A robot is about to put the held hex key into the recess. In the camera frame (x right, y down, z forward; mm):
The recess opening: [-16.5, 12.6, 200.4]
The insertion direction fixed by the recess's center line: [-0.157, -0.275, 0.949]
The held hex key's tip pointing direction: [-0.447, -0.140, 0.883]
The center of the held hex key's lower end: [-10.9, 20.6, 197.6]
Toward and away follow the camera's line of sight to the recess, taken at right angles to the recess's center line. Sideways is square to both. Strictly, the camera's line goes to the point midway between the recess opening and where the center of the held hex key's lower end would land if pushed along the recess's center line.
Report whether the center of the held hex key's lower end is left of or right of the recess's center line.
Right
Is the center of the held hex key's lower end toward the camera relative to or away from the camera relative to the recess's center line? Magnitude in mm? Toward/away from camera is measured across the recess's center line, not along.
Away, 7.8 mm
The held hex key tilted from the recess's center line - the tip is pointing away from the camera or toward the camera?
Away
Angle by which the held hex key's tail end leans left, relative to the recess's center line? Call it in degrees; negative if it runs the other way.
-19
